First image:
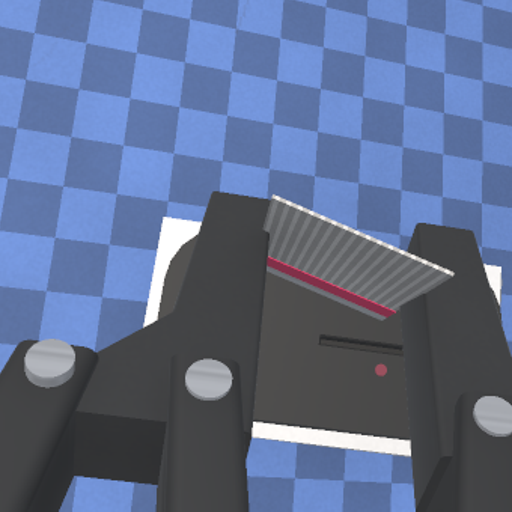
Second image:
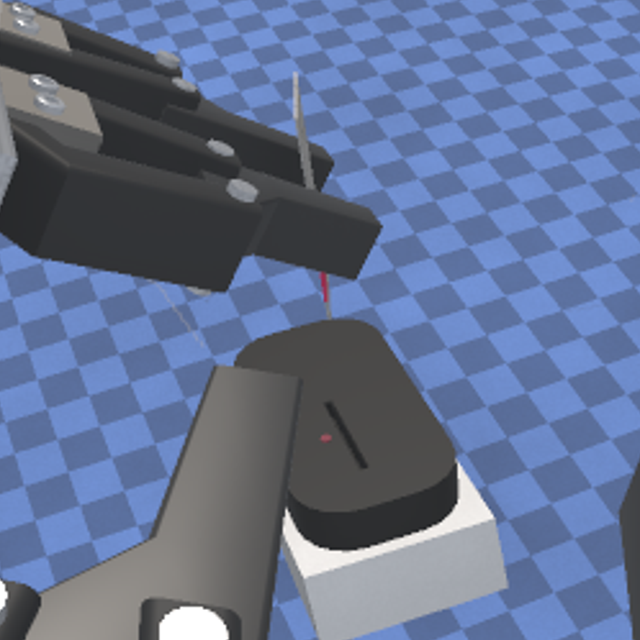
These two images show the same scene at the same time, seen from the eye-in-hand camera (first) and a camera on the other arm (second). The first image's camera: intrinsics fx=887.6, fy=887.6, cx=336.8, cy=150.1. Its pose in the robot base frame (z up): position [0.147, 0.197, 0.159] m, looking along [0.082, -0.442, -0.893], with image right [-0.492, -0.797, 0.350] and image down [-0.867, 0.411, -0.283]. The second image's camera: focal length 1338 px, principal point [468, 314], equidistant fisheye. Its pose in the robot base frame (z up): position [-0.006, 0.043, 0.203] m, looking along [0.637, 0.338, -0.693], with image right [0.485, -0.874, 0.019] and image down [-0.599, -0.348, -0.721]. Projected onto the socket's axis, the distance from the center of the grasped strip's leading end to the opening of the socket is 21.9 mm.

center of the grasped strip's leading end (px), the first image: [317, 290]
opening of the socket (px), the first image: [382, 347]
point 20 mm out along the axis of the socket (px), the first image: [411, 333]
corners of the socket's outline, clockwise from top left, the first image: [321, 335], [443, 352], [442, 359], [320, 343]
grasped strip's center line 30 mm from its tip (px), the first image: [349, 252]
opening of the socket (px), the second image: [345, 433]
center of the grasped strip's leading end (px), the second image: [327, 290]
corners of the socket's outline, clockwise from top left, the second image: [324, 403], [330, 401], [367, 466], [360, 468]
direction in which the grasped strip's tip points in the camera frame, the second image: [0.09, 0.83, 0.54]
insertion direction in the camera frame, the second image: [0.05, 0.83, 0.56]
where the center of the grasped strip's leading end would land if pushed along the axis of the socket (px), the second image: [340, 384]
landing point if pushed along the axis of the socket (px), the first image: [299, 312]
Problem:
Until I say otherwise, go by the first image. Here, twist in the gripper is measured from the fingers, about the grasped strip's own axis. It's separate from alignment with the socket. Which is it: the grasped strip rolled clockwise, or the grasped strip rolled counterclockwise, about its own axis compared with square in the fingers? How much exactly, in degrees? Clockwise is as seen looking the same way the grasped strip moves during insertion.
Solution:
clockwise, 15.6°
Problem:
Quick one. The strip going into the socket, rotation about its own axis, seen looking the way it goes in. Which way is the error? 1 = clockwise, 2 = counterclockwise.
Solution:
1
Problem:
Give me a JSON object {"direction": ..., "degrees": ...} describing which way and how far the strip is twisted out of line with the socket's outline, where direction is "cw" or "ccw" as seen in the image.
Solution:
{"direction": "cw", "degrees": 15.6}
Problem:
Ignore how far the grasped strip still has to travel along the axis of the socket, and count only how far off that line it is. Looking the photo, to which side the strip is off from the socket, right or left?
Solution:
Left
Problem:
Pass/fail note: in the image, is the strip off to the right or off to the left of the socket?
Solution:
Off to the left
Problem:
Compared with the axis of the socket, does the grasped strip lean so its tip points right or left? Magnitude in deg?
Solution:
right, 1.5°
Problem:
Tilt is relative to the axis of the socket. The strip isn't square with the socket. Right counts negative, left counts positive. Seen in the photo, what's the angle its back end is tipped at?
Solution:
1.5°
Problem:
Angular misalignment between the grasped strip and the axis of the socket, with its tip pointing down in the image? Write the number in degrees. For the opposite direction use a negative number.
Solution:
-1.4
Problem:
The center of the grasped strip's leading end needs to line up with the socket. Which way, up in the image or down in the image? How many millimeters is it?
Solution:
down, 5.6 mm
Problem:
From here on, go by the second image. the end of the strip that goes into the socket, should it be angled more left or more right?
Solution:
left
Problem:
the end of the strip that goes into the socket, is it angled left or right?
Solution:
right
